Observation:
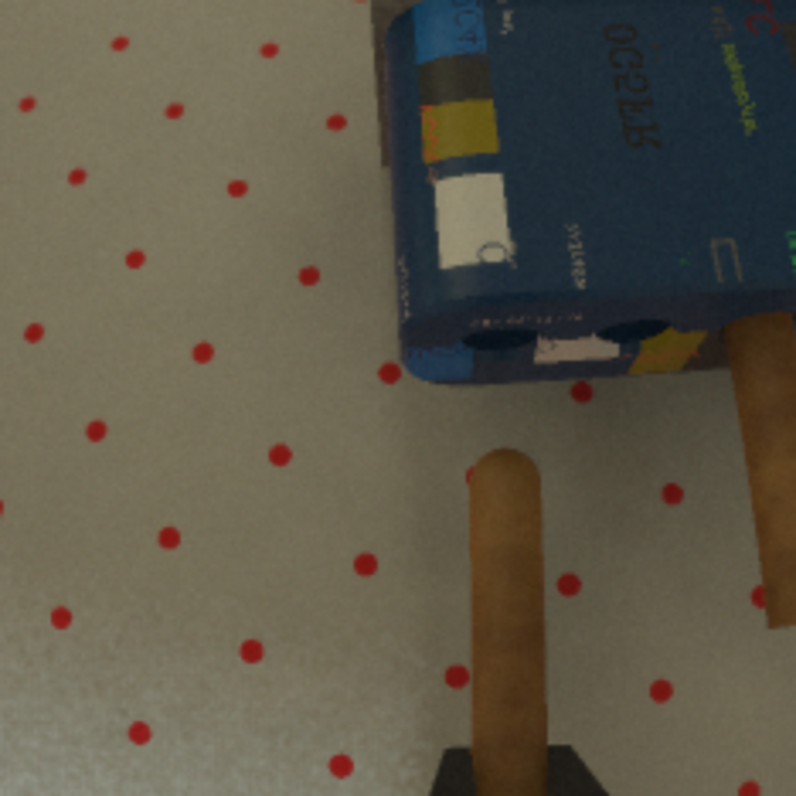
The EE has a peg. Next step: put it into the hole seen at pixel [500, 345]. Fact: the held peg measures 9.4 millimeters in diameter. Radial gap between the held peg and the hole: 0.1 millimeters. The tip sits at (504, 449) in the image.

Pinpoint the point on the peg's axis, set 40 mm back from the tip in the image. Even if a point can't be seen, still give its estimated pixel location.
(509, 754)

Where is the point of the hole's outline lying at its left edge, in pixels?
(462, 349)

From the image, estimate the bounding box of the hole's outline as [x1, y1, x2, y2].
[462, 331, 539, 358]

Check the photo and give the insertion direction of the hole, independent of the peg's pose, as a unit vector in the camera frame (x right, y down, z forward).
[-0.06, -0.92, 0.38]

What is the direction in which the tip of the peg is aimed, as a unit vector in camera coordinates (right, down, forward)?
[0.00, -0.92, 0.39]

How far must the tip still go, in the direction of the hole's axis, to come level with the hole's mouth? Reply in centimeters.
1.06 cm

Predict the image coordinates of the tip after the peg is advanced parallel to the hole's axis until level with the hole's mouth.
(497, 373)

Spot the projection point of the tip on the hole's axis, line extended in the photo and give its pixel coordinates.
(508, 427)

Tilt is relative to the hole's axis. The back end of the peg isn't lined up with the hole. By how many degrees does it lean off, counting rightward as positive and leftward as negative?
-3°

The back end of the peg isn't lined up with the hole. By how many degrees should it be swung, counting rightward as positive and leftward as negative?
+3°

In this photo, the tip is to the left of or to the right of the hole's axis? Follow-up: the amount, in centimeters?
Left, 0.07 cm

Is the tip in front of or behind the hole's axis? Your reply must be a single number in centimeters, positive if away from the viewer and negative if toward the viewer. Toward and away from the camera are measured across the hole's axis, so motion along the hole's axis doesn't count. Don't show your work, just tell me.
1.10
